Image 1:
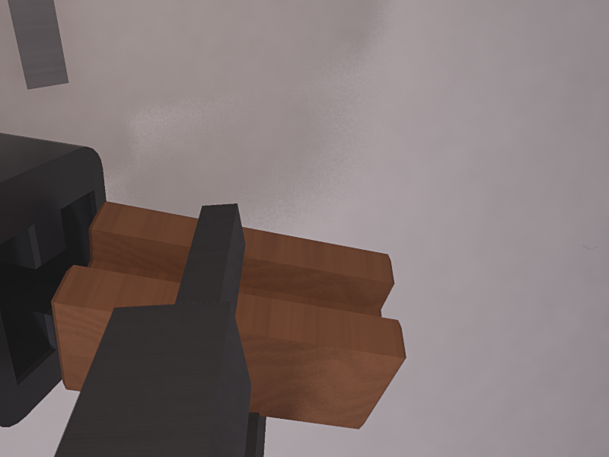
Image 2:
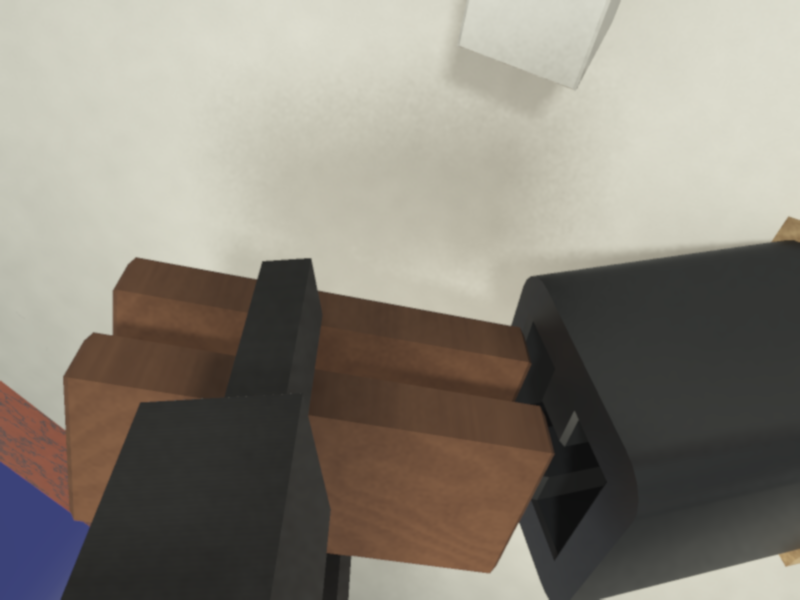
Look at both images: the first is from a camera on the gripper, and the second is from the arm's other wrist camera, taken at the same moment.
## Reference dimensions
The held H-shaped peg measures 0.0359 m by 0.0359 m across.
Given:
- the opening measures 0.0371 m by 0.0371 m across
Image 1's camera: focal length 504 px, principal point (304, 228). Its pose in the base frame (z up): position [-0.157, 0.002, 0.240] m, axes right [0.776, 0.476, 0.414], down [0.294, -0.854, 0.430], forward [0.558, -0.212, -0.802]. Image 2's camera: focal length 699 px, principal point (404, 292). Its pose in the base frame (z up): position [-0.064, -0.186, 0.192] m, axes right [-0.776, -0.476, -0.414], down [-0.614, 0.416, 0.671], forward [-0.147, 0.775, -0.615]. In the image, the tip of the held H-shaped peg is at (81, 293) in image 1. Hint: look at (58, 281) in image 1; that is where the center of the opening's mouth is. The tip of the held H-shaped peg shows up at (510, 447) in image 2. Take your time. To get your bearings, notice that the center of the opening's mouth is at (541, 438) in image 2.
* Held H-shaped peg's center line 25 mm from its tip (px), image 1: (176, 308)
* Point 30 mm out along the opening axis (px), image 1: (159, 303)
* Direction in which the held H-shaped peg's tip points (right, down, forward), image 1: [-0.97, -0.19, -0.14]
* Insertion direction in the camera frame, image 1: [-0.97, -0.17, 0.18]
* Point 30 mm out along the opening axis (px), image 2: (406, 465)
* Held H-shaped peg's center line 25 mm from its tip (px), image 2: (394, 429)
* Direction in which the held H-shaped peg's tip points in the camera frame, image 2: [0.97, 0.18, 0.15]
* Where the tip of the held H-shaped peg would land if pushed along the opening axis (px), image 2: (545, 440)
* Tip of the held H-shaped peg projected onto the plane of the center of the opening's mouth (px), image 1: (56, 287)
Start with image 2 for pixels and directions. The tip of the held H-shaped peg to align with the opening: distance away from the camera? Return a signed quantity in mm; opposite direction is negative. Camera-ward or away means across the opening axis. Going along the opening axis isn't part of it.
1.6
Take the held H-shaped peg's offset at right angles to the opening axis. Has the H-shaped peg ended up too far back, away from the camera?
No
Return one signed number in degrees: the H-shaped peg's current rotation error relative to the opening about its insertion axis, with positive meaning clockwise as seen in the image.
-14
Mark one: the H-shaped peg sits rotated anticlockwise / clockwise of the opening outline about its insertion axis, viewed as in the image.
anticlockwise
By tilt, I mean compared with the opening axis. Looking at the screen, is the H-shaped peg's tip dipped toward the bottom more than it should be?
Yes
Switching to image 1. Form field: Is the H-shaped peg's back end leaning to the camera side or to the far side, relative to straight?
The back end leans 18° to the far side.
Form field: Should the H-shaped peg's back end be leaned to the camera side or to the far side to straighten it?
The back end should be leaned 18° to the camera side.
